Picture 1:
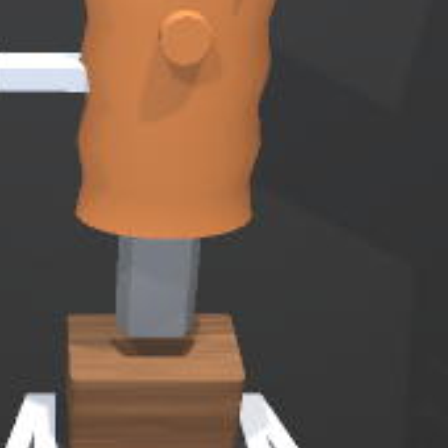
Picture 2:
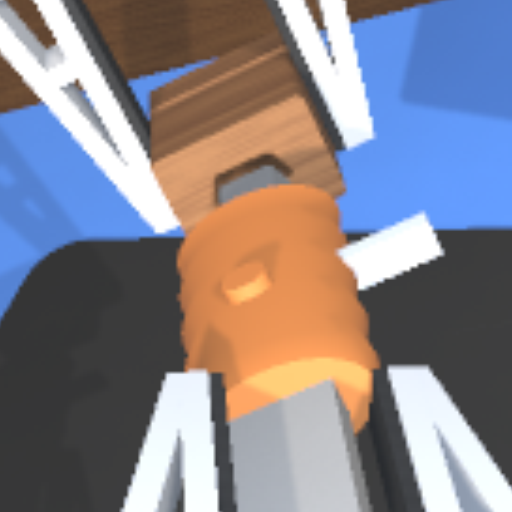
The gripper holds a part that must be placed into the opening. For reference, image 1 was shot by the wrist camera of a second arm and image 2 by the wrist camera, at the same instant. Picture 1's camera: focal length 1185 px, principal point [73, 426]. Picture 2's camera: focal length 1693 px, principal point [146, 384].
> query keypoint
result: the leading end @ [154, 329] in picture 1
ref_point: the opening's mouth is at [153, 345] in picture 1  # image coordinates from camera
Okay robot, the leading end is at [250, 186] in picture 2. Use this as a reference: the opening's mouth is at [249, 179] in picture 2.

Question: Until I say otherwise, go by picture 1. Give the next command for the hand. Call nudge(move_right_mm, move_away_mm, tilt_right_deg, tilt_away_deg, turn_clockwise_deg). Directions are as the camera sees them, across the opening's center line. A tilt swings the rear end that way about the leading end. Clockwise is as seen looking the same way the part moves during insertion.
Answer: nudge(0.0, 0.1, 0, 0, 0)
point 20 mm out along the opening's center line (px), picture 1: [164, 188]
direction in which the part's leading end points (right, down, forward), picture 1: [-0.02, 0.79, 0.62]
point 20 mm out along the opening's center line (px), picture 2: [260, 252]
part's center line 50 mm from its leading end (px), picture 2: [283, 405]
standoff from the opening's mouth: 2 mm
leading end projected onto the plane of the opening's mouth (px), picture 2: [248, 179]
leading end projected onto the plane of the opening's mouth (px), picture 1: [153, 345]
